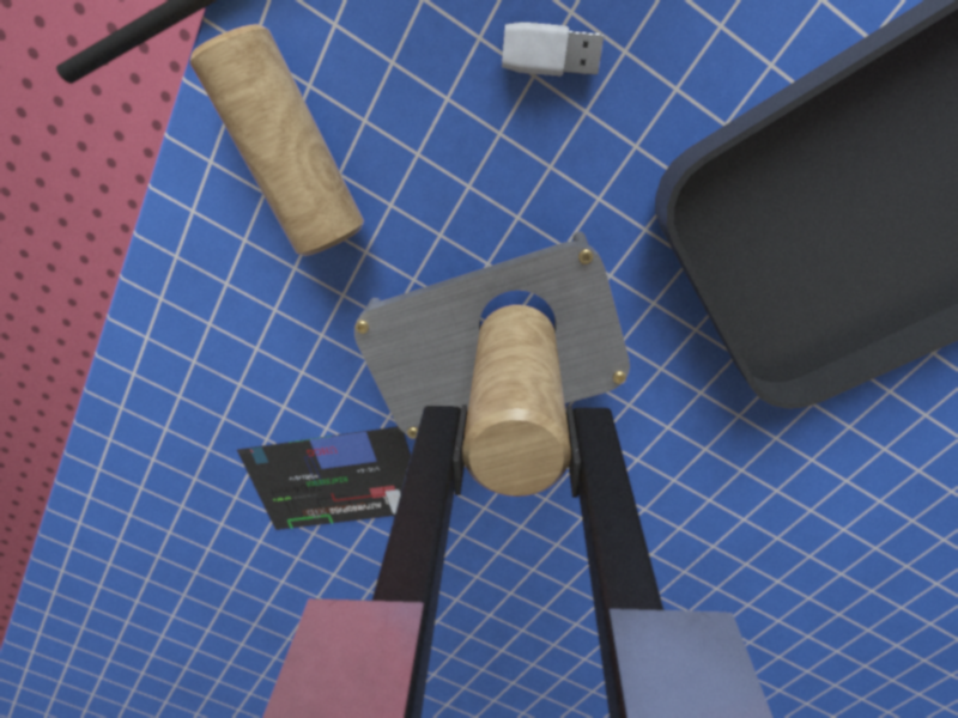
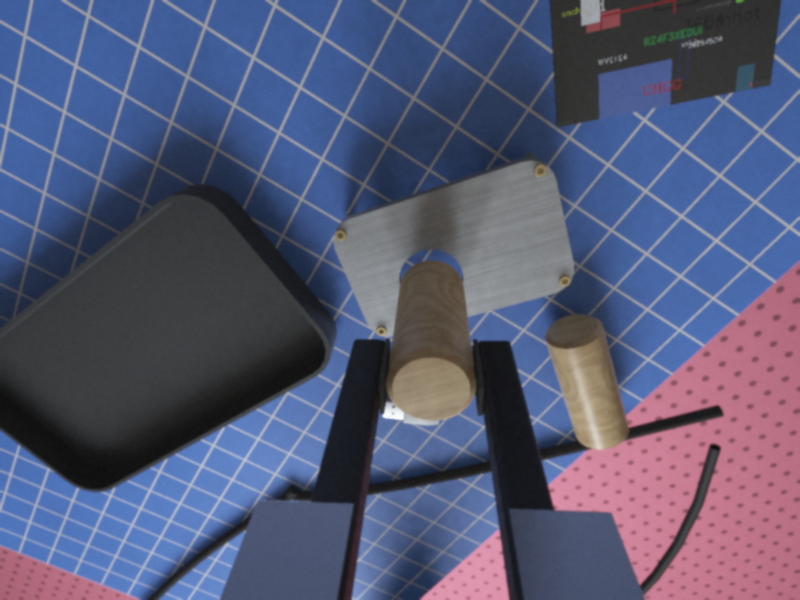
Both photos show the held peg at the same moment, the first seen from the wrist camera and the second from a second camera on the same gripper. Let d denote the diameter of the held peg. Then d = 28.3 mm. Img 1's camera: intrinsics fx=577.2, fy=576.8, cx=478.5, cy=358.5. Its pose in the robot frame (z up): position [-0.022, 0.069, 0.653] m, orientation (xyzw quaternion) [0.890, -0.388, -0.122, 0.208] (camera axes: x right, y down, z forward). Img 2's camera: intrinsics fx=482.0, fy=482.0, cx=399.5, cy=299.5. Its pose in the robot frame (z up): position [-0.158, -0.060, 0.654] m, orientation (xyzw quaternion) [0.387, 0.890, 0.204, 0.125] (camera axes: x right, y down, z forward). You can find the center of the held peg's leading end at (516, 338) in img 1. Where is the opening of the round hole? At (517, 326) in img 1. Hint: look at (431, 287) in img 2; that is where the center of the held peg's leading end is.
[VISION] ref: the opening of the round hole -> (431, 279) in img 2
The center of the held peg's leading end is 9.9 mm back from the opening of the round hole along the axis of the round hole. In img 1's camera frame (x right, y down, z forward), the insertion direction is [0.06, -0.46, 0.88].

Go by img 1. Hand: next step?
It's lined up and straight, so slide it straight in.
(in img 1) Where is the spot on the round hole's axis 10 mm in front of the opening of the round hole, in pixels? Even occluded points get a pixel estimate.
(517, 337)
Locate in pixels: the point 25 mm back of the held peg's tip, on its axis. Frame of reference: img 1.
(516, 371)
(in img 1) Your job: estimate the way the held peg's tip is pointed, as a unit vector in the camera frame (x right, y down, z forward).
[0.06, -0.46, 0.88]
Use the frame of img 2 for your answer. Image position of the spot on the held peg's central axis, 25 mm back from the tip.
(431, 315)
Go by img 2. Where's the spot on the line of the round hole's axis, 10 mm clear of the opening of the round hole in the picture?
(431, 288)
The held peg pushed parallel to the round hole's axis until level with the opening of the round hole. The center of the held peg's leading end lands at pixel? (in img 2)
(431, 278)
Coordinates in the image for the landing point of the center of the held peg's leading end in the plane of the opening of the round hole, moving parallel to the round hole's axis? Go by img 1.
(516, 327)
